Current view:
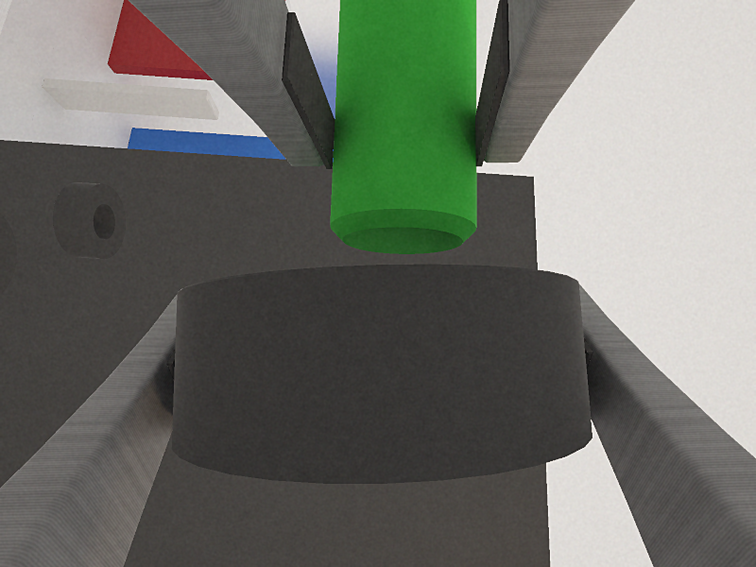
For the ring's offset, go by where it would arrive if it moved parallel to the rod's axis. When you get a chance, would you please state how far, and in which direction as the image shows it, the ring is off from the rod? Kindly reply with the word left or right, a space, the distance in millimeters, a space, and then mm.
left 3.8 mm

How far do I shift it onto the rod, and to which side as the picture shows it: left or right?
3.8 mm to the right

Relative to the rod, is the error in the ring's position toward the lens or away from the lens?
Away from the lens

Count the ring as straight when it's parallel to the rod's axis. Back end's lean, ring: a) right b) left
a

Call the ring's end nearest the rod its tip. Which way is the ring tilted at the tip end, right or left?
Left

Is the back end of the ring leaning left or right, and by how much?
Right, 3°
